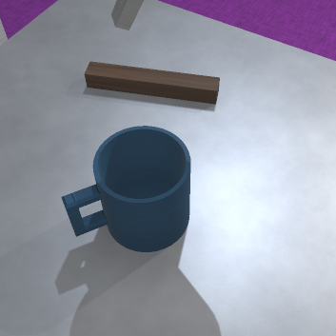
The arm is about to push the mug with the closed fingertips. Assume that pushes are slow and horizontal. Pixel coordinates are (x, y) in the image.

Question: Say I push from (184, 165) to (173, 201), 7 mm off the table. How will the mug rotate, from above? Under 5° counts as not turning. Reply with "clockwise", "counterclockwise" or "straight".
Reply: clockwise
